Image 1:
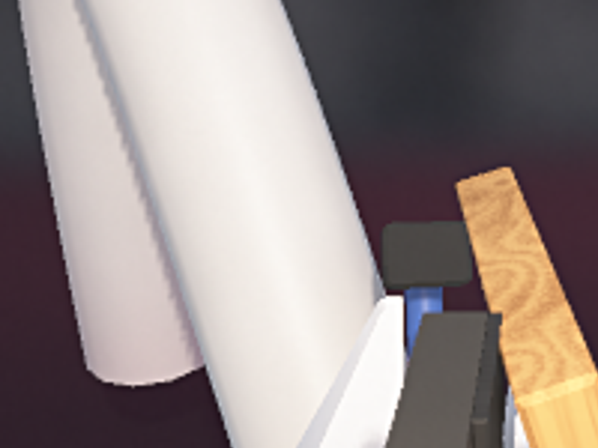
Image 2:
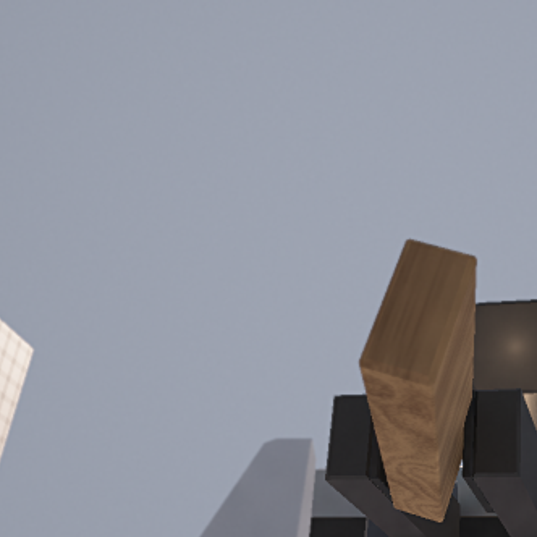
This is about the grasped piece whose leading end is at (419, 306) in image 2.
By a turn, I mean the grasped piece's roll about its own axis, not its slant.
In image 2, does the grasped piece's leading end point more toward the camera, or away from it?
Toward
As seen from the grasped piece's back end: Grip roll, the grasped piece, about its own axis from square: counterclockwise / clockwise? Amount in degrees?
Counterclockwise, 15 deg
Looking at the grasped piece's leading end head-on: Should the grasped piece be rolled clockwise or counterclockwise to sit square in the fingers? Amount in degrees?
Counterclockwise, 15 deg
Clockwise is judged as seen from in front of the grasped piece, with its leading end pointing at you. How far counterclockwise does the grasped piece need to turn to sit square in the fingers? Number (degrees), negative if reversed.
15
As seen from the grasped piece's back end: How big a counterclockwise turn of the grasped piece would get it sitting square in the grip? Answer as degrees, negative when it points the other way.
-15
